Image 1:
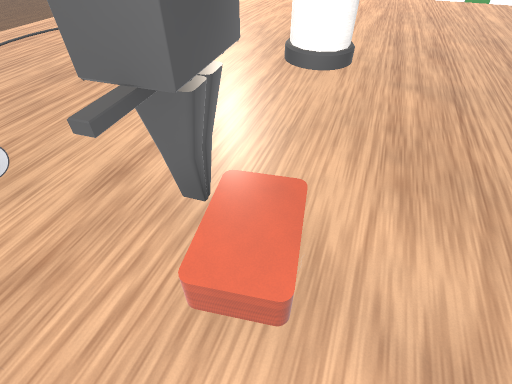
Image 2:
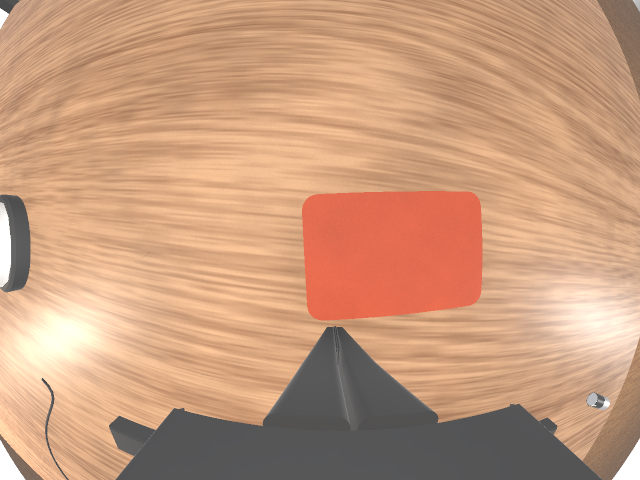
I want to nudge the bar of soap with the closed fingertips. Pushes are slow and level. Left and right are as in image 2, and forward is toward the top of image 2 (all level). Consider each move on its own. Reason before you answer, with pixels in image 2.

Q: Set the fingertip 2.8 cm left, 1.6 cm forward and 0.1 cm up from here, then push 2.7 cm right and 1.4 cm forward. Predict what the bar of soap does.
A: Center of mass: (394, 252)
Path: (274, 309) to (331, 281)
The line of the push goes through the center of mass.
That leaves almost no lever to turn it.
Answer: It slides along with almost no turn.

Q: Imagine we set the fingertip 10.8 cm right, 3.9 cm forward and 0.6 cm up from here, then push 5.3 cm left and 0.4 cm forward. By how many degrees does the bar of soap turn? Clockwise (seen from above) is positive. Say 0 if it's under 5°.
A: Center of mass: (394, 252)
Path: (528, 259) to (449, 254)
Looking along the push, its line passes 0.1 cm right of the center of mass.
That leaves almost no lever to turn it.
Answer: 0

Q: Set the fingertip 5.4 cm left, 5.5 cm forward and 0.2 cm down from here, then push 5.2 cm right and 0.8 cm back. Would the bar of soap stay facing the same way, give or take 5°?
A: Center of mass: (394, 252)
Path: (222, 228) to (329, 243)
Looking along the push, its line passes 0.1 cm right of the center of mass.
That leaves almost no lever to turn it.
Answer: Yes

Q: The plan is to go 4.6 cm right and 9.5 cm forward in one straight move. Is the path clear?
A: Path of the gripper's tip: (333, 341) to (425, 147)
Height above the table: 0.6 cm to 0.6 cm
After 0.9 cm, a finger hits the bar of soap at (331, 320).
Answer: No

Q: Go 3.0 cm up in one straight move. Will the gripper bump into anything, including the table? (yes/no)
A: Path of the gripper's tip: (333, 341) to (337, 371)
Height above the table: 0.6 cm to 3.6 cm
Nothing is in the way.
Answer: no
